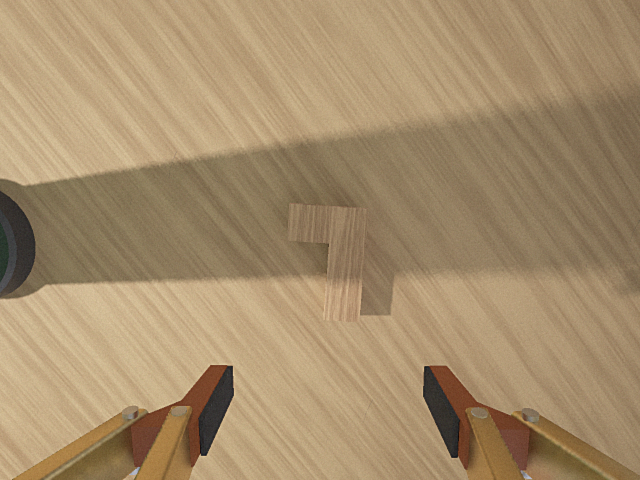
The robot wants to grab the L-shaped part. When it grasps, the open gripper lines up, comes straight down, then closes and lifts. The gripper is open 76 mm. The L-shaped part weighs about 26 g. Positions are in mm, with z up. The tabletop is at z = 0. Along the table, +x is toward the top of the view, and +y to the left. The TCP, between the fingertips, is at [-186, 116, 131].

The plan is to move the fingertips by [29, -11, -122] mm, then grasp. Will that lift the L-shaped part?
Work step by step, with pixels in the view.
Open fingertips: [290, 255] and [395, 255]
Their height above the table: 9 mm
Way in: clear.
The fingers overlap it by 6 mm from their tips.
Width at the pads: 26 mm
Once gripped, the pads press on it head-on.
Weight: about 26 g
Center of mass: [335, 252], 7 mm horizontally from the middle of where it's gripped
The pads can hold that.
Answer: Yes

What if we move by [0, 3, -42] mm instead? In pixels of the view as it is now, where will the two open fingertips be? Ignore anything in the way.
[248, 337] and [395, 337]

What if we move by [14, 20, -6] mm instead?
[188, 341] and [371, 342]

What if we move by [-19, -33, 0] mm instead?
[316, 424] and [503, 425]

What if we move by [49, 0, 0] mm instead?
[229, 261] and [427, 261]
